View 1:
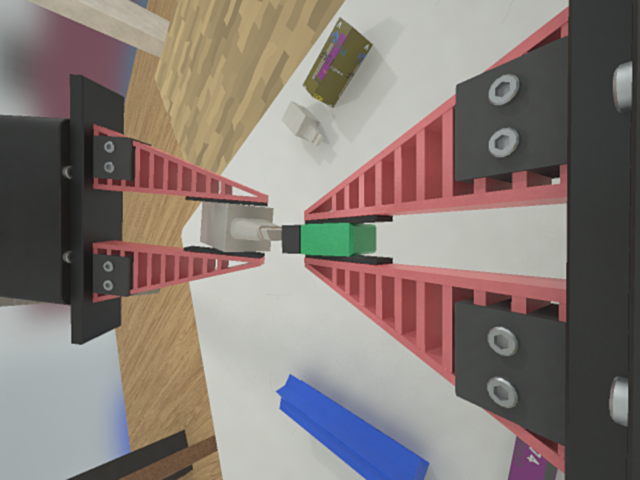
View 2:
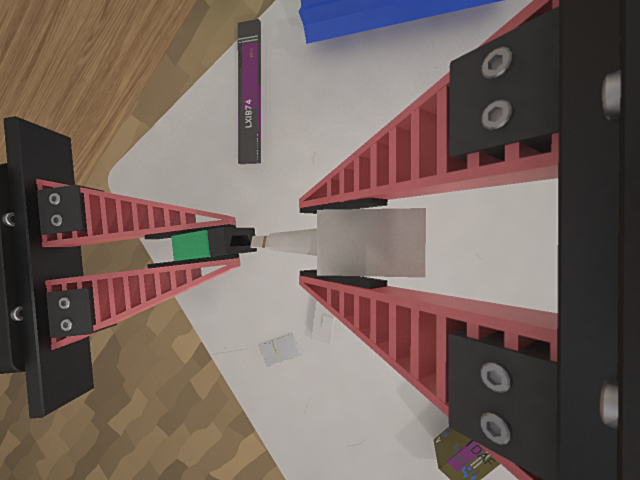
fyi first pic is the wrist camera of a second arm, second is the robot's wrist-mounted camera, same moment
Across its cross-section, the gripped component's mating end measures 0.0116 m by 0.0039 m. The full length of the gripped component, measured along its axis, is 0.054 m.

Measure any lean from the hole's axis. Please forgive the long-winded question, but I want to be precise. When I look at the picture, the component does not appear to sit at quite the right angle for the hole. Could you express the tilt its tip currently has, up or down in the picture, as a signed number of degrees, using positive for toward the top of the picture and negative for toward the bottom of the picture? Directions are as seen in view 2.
+8°
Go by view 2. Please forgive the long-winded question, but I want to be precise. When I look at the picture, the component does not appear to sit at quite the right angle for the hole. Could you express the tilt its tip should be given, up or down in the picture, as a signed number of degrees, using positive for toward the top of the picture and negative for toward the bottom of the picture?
-8°
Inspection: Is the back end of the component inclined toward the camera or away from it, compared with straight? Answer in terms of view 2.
The back end is inclined 14° away from the camera.
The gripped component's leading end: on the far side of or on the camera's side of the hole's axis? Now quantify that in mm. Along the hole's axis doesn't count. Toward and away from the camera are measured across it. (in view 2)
camera's side, 1 mm
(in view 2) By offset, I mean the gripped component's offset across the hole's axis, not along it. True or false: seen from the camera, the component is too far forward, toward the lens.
True
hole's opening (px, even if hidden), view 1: (298, 238)
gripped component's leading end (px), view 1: (279, 235)
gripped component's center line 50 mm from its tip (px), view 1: (225, 223)
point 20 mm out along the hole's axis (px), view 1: (258, 238)
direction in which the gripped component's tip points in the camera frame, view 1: [0.64, 0.13, -0.76]
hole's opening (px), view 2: (241, 240)
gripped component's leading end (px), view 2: (256, 241)
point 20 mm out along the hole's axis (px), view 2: (288, 233)
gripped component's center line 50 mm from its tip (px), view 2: (406, 241)
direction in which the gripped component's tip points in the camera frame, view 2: [-0.99, 0.00, 0.17]
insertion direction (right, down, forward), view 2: [-0.90, 0.12, 0.41]
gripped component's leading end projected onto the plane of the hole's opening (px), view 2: (239, 243)
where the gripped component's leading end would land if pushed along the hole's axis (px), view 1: (295, 235)
